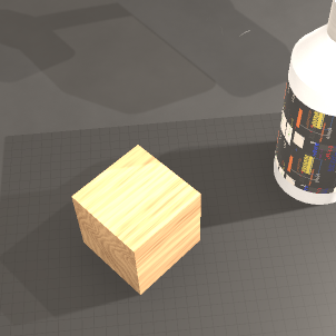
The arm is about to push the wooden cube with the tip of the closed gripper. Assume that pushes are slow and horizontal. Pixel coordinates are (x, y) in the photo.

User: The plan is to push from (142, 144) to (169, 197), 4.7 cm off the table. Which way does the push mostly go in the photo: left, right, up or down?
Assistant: down

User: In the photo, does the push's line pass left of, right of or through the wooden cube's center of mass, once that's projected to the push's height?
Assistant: Right of it

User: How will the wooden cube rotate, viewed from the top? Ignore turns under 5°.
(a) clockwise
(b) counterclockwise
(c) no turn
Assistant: a
